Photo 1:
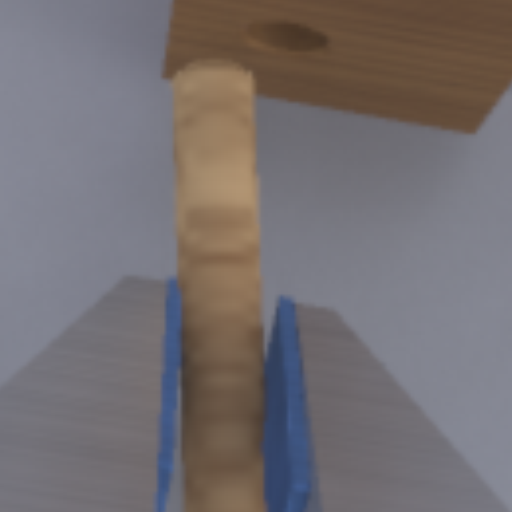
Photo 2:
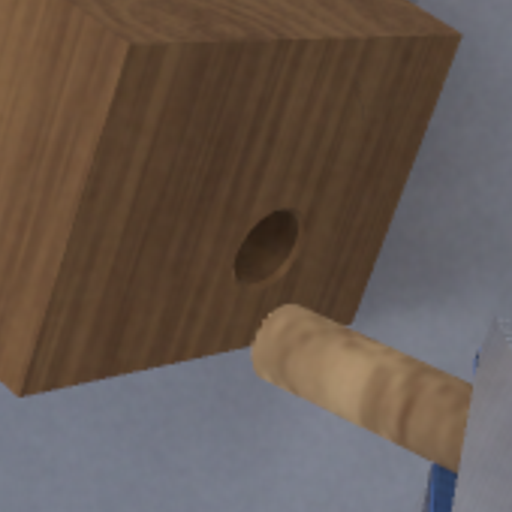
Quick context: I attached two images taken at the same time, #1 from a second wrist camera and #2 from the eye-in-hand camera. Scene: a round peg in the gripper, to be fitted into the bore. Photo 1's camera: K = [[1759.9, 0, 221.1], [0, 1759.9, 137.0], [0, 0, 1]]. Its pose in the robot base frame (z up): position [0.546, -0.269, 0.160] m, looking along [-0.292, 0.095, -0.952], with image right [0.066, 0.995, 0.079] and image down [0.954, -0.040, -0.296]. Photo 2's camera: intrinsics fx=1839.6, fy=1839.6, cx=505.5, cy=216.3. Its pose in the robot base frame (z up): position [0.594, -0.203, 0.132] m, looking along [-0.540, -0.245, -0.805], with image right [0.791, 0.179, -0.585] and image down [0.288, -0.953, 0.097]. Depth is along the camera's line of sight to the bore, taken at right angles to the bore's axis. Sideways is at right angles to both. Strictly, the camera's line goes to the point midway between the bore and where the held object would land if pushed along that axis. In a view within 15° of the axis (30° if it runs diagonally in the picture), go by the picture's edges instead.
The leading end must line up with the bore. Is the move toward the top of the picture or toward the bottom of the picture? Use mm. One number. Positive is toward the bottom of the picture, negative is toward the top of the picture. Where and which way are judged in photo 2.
-5.9
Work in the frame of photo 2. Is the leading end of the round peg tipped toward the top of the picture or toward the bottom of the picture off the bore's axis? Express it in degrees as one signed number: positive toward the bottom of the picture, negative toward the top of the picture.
10
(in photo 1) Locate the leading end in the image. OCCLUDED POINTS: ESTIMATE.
(212, 68)
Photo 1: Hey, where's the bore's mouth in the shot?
(285, 40)
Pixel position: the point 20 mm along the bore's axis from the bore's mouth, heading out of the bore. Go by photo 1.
(250, 258)
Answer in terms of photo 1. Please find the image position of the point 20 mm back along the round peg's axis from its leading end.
(219, 297)
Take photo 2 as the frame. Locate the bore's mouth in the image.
(270, 249)
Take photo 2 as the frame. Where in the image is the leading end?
(270, 337)
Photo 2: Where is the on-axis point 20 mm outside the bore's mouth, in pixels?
(435, 374)
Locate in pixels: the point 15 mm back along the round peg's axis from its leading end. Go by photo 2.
(406, 401)
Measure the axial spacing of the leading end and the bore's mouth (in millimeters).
4.4 mm
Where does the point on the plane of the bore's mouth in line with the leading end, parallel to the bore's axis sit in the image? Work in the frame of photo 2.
(237, 310)
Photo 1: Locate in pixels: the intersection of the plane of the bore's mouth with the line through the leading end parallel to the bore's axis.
(220, 21)
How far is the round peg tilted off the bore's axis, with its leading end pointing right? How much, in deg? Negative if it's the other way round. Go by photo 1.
-11
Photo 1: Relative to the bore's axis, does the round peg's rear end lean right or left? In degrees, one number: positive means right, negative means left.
11
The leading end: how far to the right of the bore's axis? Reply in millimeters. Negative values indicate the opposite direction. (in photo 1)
-5.9
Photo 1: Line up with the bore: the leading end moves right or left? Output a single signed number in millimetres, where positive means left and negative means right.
-5.9
